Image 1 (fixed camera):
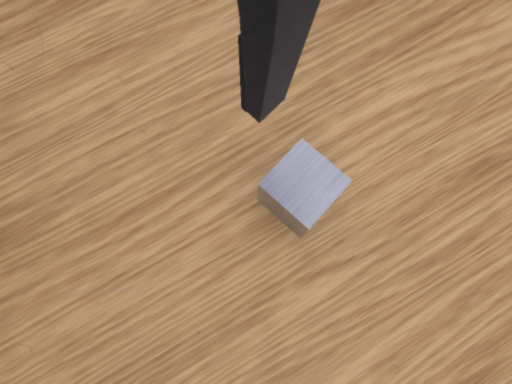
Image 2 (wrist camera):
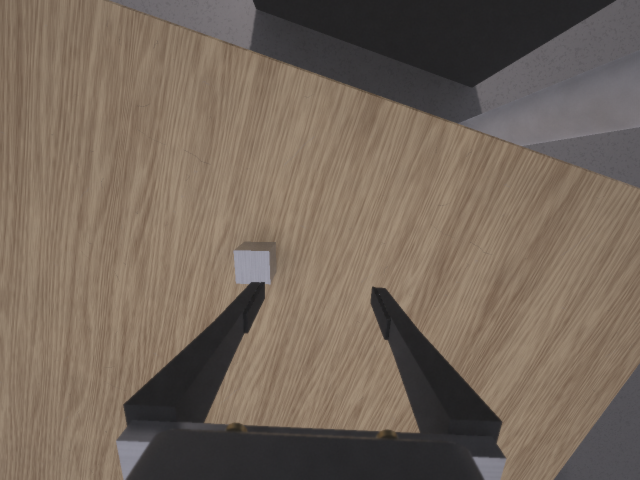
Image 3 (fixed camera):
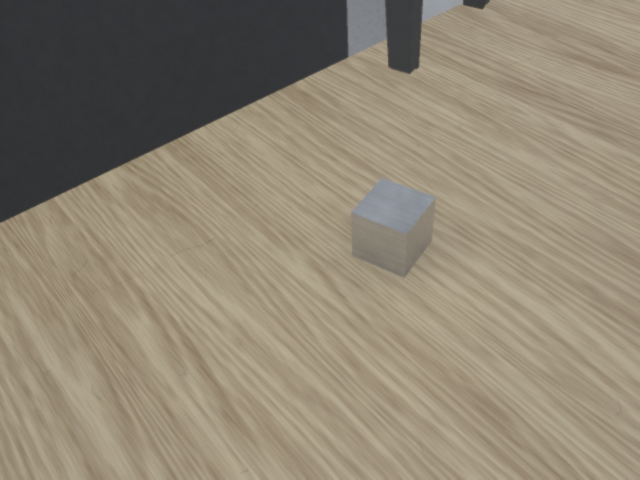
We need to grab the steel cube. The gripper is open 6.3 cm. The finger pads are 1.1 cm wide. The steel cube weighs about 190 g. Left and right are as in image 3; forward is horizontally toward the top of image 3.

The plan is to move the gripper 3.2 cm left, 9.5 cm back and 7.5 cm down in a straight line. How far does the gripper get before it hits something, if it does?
About 9.7 cm
